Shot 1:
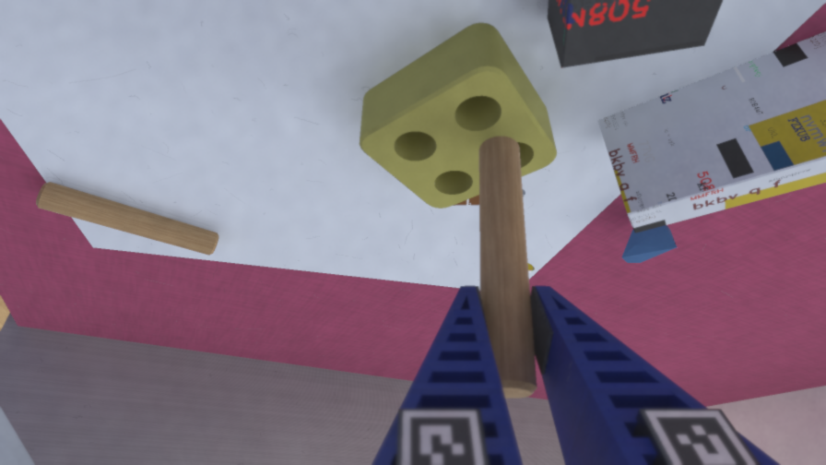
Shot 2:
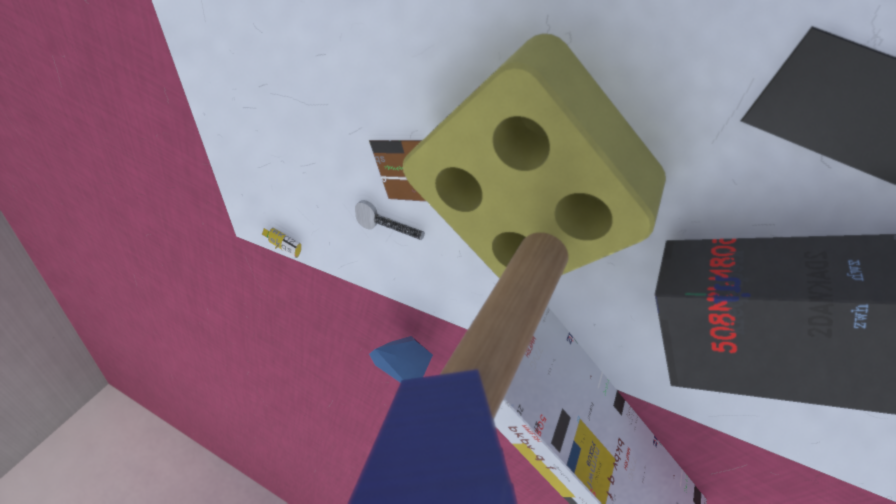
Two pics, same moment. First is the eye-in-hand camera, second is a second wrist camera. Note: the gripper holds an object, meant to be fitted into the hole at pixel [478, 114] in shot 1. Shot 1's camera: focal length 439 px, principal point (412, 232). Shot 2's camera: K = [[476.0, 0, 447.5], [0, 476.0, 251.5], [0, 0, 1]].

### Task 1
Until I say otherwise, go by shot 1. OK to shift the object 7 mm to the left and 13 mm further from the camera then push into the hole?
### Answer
No. That move goes the wrong way. Tilt the object's tail end 4 degrees to the right, pivoting on its leading end. Move the object 7 mm to the left and 13 mm nearer to the camera. Then slide it straight in.
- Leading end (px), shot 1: (498, 147)
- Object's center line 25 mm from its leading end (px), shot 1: (500, 193)
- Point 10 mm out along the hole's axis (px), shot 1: (480, 131)
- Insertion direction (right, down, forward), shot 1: [0.00, -0.85, 0.53]
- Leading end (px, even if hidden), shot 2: (545, 250)
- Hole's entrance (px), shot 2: (582, 217)
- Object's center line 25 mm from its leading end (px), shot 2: (521, 294)
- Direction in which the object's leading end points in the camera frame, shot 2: [0.44, -0.55, 0.71]
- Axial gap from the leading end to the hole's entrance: 8 mm
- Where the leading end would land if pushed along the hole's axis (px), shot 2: (552, 236)
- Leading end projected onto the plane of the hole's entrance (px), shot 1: (496, 133)
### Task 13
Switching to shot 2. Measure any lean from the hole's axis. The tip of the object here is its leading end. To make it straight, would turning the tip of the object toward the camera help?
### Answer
Yes
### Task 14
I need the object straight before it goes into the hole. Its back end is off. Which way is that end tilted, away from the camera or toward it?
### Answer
Toward the camera.
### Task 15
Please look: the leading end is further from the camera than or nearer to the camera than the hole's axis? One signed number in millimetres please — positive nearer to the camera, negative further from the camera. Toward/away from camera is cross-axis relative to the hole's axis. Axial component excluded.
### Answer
-13
